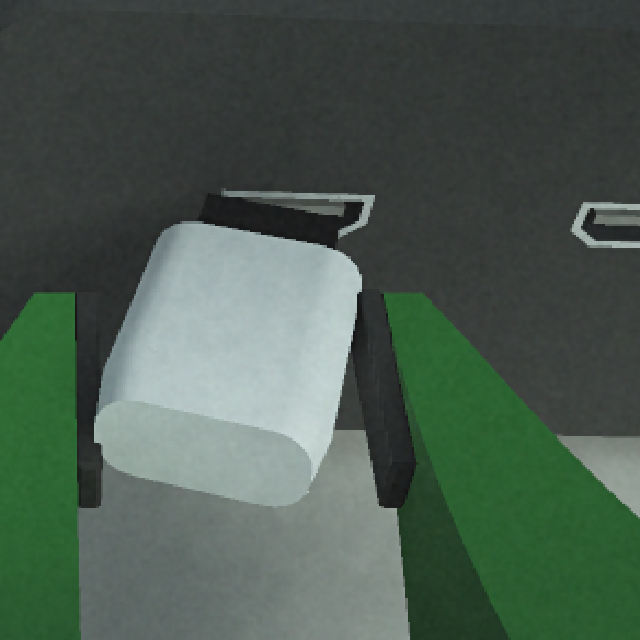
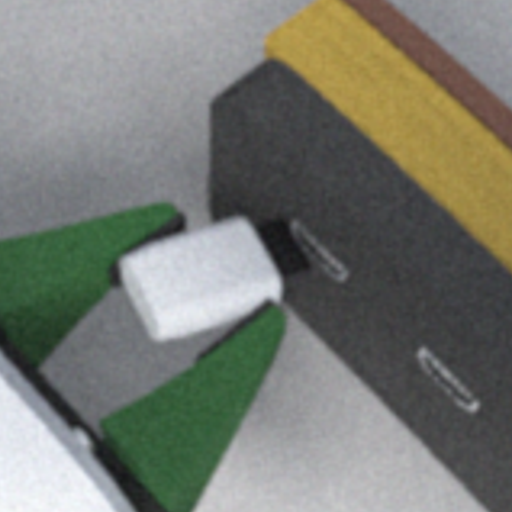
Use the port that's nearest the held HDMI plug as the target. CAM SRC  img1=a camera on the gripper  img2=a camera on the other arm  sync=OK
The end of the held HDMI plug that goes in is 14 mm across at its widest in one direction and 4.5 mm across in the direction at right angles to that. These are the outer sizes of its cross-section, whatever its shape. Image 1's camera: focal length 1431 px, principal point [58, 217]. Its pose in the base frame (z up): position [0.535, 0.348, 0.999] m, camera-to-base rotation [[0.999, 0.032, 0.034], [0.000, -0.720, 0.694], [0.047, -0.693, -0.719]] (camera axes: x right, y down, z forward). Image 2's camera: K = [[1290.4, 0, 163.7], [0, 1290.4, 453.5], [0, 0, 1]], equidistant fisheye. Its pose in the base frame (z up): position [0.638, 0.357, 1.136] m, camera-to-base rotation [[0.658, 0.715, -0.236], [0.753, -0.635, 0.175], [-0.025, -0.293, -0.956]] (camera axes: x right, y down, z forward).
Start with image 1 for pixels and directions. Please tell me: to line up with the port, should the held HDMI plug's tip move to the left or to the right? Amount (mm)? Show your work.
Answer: Tip at [272, 221], port at [293, 214]
Gap along the axis ≈ 3.5 mm
Pushed straight in, it lands at [268, 197]
Its miss has a component of 22.3 px to the left
Scale that way ≈ 9.41 px/mm
Offset = 22.3 / 9.41 = 2.4 mm
Answer: Right, 2.4 mm
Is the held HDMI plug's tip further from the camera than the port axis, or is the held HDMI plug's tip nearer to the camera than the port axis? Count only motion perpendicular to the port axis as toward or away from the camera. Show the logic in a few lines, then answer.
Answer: Image 1: tip at [272, 221], port at [293, 214]
Image 2: tip at [297, 247], port at [318, 252]
Let g be the gap along the axis, d the offset away from image 1's camera, and s the offset to the right in image 1
s ≈ -2.4 mm
In image 1 it looks 0.3 mm out along the axis: 0.73 g + 0.69 d + 0.01 s = 0.3
In image 2 it looks 2.7 mm out along the axis: 0.93 g + 0.31 d - 0.19 s = 2.7
Solving: g = 3.5 mm, d = -3.2 mm
Answer: Nearer
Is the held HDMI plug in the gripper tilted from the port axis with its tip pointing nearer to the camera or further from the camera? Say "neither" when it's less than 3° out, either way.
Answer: Further
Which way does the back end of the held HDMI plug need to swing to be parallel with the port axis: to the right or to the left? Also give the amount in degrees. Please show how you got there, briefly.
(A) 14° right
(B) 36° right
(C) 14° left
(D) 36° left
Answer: Tip at [272, 221]
30 mm back along its center line: [215, 405]
If it were straight, that would be at [306, 460]
The difference has a component of 79.7 px to the left
At about 11.23 px/mm, that's 79.7 / 11.23 = 7.1 mm
Its back end leans asin(7.1 / 30) = 14° that way, so its tip points to the right
Answer: A
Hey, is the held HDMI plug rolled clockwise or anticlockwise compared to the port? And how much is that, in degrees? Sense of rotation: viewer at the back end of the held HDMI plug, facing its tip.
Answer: Anticlockwise, 3°
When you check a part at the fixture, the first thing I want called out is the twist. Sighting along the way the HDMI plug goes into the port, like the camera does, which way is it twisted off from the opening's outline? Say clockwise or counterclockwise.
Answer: counterclockwise
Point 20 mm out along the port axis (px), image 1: [316, 360]
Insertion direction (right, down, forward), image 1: [0.00, -0.72, 0.69]
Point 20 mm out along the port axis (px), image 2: [249, 309]
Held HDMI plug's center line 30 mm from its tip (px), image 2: [168, 289]
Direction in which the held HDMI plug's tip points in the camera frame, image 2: [0.90, -0.33, 0.27]
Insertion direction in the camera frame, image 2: [0.75, -0.63, 0.17]
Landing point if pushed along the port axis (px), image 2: [309, 237]
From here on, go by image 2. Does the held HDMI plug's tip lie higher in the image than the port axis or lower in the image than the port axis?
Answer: Higher
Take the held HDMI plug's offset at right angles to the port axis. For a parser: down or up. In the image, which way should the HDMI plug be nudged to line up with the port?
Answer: down
